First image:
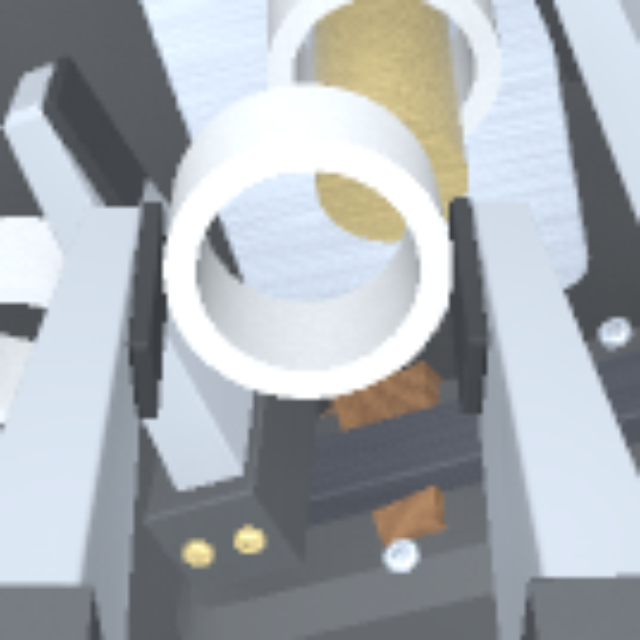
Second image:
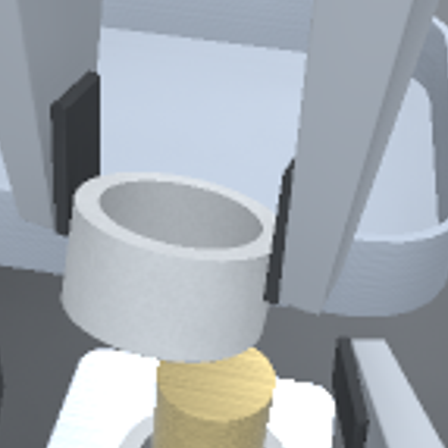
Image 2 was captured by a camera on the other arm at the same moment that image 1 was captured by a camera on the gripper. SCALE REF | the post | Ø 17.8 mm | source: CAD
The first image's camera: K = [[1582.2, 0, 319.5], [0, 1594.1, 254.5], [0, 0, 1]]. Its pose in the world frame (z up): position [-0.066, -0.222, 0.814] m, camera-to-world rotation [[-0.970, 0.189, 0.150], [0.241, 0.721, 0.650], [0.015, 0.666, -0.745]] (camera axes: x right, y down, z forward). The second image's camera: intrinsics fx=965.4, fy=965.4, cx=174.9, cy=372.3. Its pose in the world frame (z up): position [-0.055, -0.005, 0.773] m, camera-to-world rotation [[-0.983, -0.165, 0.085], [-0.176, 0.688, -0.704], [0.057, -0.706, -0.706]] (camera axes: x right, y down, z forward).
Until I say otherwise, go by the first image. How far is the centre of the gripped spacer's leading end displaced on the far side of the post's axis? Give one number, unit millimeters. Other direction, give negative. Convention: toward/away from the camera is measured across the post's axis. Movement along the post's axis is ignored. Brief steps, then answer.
The first image: leading end at x=305, y=210, post at x=392, y=184
The second image: leading end at x=162, y=310, post at x=216, y=376
Let g be the gap along the axis, d the offset away from the first image's camera, and s the offset to the right in the first image
s ≈ -10.0 mm
In the first image it looks 2.1 mm out along the axis: 0.63 g + 0.77 d + 0.03 s = 2.1
In the second image it looks 8.7 mm out along the axis: 0.71 g - 0.68 d - 0.18 s = 8.7
Solving: g = 7.1 mm, d = -2.7 mm
Answer: -2.7

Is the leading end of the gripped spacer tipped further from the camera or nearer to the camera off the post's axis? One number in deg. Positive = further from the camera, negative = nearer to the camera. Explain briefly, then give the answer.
Leading end at x=305, y=210
10 mm back along its center line: x=307, y=250
If it were straight, that would be at x=306, y=270
The difference has a component of 18.3 px nearer to the camera
At about 7.03 px/mm, that's 18.3 / 7.03 = 2.6 mm
Its back end leans asin(2.6 / 10) = 15° that way, so its leading end points further from the camera
Answer: 15
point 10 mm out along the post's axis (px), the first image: x=396, y=241
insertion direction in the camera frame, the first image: [-0.01, -0.67, 0.75]
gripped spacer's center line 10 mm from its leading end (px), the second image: x=174, y=248
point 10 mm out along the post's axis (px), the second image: x=222, y=326
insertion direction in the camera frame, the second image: [-0.06, 0.71, 0.71]
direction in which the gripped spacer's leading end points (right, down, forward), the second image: [-0.17, 0.84, 0.51]
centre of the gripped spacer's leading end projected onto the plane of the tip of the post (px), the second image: x=160, y=345
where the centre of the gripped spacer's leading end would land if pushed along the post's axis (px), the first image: x=304, y=169
